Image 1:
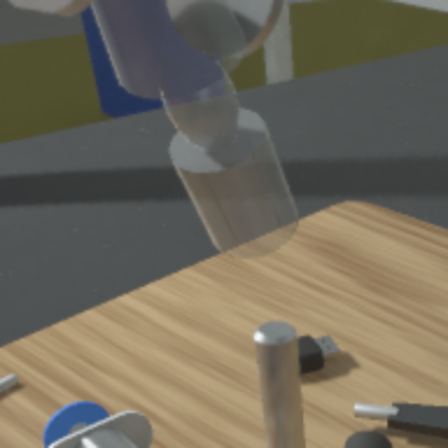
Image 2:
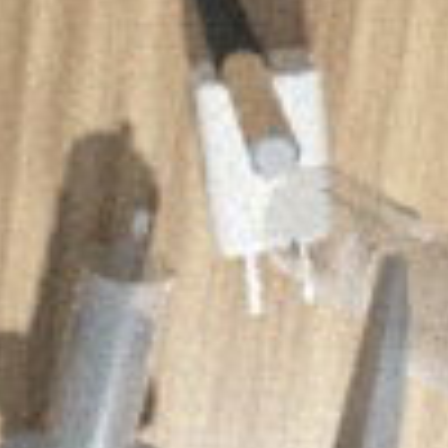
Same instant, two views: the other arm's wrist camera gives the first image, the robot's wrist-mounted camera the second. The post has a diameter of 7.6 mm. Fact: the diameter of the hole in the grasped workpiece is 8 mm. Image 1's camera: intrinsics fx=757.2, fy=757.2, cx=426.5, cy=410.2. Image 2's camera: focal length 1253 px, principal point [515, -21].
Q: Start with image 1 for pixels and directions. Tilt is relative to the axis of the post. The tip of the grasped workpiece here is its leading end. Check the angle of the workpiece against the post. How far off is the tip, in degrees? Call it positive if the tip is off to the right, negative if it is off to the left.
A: +13.7°

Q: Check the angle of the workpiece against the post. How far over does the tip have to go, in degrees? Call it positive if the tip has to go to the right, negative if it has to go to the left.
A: -13.7°

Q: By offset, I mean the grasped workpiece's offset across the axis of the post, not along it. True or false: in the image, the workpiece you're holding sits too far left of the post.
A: True

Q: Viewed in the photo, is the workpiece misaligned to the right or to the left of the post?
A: Left

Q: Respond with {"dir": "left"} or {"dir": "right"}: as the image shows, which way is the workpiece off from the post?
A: {"dir": "left"}

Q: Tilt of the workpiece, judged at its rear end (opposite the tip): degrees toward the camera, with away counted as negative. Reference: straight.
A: 17.1°

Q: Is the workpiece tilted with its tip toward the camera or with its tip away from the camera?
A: It's tilted 17.1° with its tip away from the camera.

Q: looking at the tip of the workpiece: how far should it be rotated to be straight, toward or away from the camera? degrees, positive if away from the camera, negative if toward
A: -17.1°
